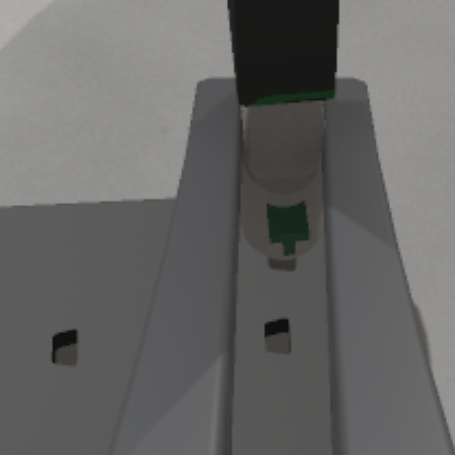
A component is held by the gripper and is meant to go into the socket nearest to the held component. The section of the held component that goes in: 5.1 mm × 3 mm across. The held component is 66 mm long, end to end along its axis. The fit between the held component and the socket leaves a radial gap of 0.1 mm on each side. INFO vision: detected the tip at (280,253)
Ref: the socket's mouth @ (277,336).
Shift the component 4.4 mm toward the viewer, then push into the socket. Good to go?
No. That move goes the wrong way. Roll the component 3° clockwise, as seen from its rear end. Shift the component 4.4 mm away from the viewer. Then guide it straight in.
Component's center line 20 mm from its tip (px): (280,150)
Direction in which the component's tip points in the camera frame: [0.00, 0.66, 0.75]
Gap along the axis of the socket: 27.6 mm
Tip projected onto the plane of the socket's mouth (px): (280,367)
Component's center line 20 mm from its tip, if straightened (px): (280,150)
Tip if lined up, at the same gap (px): (276,220)
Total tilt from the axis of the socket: 0°
